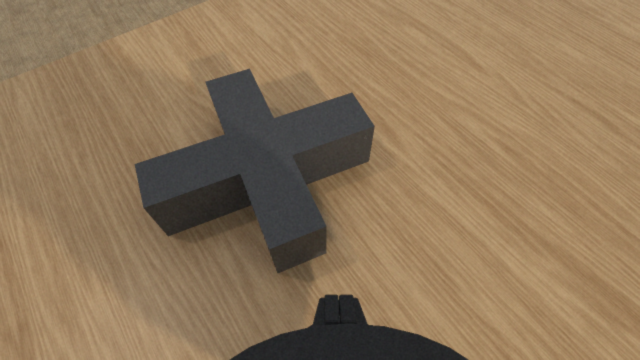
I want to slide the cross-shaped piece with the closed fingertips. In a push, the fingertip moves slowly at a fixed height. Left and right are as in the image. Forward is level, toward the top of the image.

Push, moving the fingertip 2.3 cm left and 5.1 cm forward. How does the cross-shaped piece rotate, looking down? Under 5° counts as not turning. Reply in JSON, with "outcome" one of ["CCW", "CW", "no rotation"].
{"outcome": "no rotation"}
